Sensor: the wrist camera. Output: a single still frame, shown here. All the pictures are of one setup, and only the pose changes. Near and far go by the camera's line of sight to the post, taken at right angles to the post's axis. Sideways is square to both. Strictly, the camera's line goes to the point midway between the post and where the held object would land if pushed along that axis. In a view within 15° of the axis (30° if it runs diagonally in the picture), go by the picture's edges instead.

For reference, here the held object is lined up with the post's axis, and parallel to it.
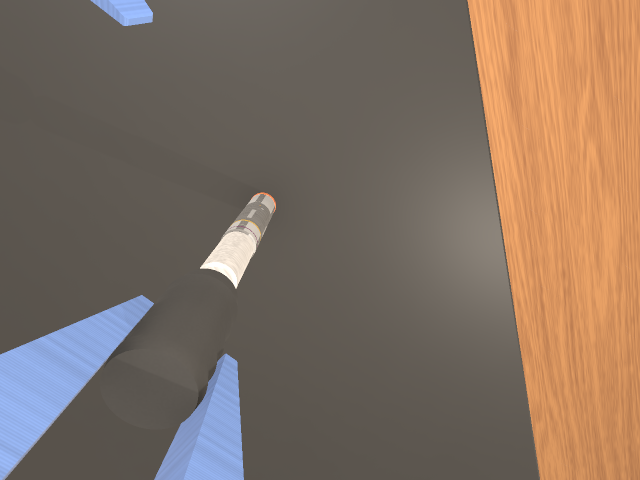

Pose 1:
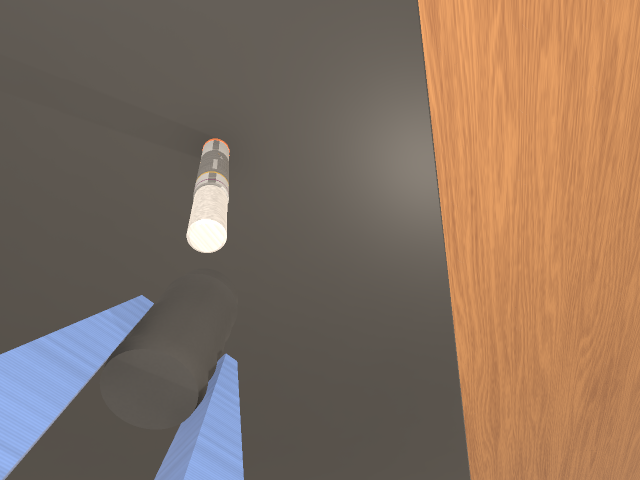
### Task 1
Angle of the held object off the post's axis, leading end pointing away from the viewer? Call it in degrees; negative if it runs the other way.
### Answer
8
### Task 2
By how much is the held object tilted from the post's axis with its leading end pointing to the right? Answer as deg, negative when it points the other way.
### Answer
14
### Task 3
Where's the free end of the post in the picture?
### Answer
[206, 238]

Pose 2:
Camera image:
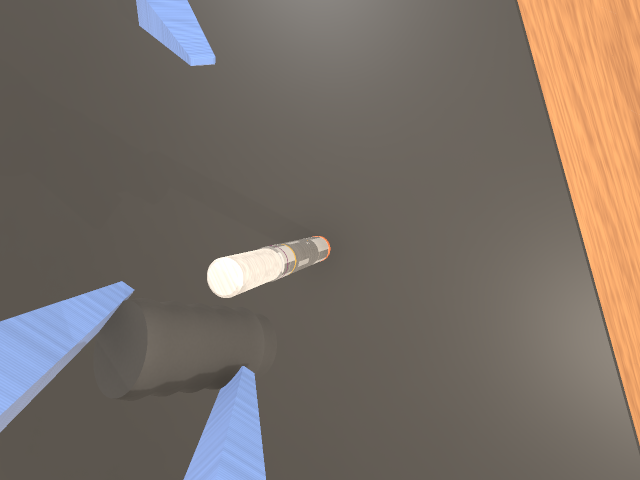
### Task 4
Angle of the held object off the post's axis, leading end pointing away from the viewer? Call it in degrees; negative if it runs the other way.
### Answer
-9
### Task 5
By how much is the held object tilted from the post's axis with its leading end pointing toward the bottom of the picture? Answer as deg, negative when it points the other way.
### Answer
22
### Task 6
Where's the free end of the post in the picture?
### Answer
[222, 278]

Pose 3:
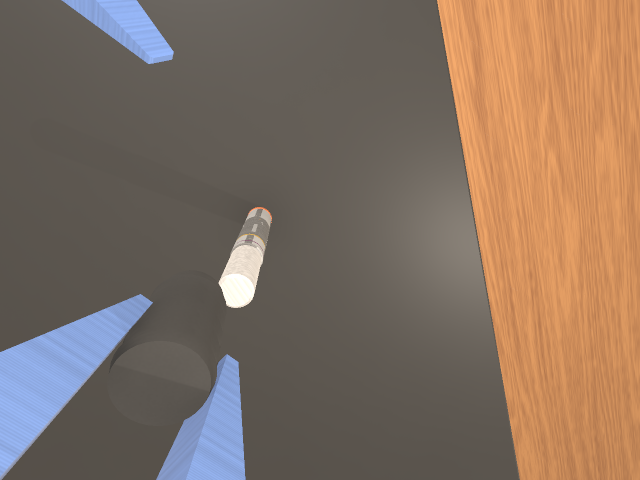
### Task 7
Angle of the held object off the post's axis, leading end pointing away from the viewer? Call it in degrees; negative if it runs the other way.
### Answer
4
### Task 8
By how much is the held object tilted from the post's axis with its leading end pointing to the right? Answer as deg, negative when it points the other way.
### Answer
-4
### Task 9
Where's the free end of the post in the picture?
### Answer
[235, 292]

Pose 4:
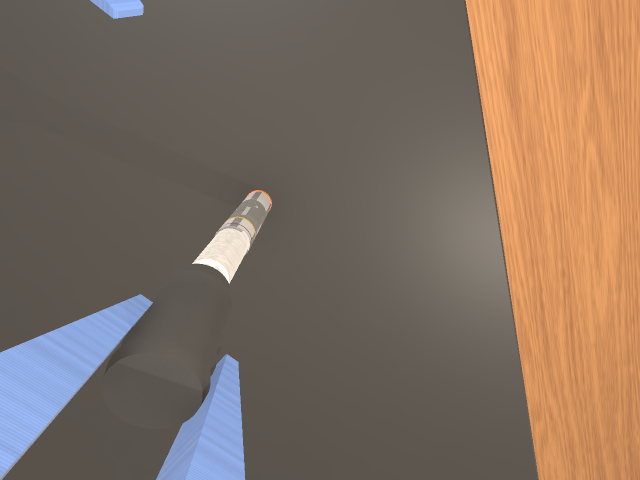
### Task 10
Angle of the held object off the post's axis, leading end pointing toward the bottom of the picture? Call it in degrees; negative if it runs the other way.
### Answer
-3
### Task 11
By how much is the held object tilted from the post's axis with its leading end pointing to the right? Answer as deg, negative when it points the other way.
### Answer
-4
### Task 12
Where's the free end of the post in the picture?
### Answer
[206, 279]

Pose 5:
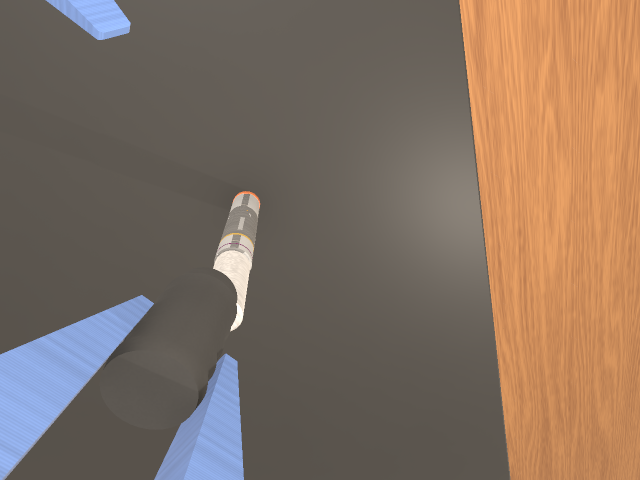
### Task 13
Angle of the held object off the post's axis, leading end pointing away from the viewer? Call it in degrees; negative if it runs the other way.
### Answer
3
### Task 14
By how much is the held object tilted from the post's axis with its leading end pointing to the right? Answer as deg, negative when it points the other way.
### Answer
7
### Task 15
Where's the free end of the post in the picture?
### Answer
[220, 317]

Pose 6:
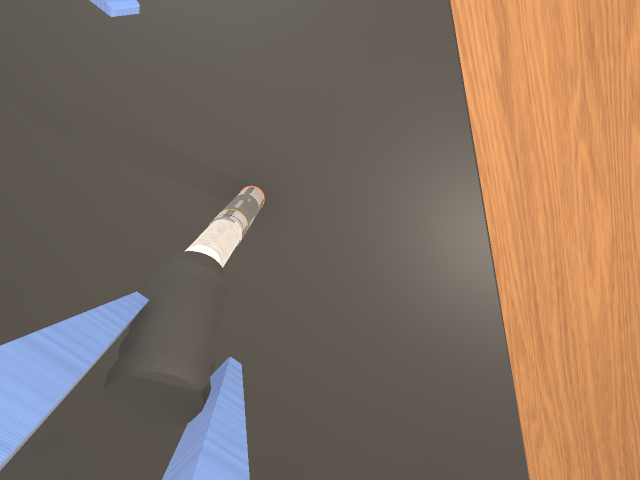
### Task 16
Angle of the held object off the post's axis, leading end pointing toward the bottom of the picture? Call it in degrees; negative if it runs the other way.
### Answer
-16
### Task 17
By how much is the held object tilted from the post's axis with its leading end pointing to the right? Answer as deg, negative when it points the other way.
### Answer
-4
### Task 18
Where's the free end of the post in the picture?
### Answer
[199, 265]

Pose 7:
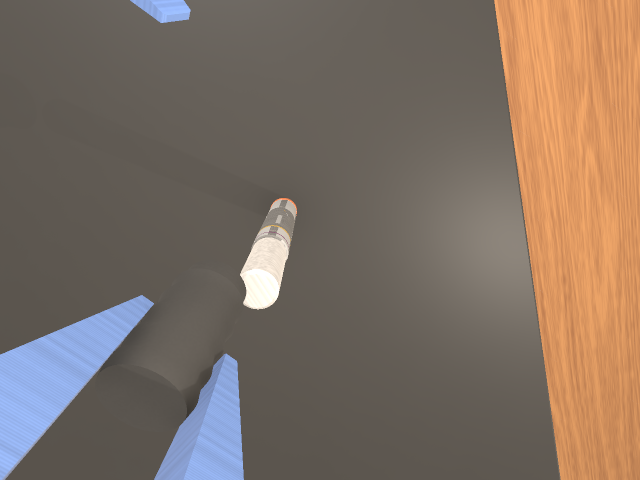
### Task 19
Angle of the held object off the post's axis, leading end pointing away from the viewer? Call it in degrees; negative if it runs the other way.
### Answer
-13
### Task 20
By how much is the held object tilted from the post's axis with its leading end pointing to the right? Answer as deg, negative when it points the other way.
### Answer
3
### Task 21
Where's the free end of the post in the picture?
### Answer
[256, 291]
